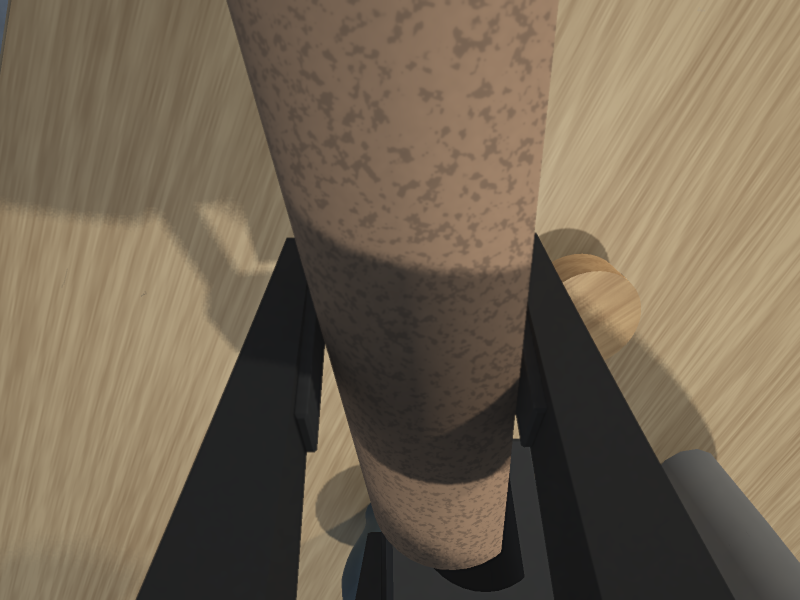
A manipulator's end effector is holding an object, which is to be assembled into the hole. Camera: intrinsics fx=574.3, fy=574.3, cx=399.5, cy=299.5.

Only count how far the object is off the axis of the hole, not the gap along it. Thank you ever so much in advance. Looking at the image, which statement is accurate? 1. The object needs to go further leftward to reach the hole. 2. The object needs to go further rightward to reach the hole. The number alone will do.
2

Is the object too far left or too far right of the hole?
left

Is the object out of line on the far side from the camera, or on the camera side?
On the camera side, 6.1 mm.

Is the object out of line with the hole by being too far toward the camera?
Yes

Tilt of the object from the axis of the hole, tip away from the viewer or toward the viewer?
toward

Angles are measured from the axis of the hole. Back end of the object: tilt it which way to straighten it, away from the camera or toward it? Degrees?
Toward the camera, 2°

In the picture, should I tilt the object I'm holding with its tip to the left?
Yes
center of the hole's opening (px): (479, 521)
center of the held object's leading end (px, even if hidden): (448, 490)
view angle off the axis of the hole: 20°
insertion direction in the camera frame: [0.00, 0.64, 0.77]
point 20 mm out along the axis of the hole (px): (488, 489)
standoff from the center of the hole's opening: 28.8 mm
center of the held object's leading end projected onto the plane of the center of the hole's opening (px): (441, 537)
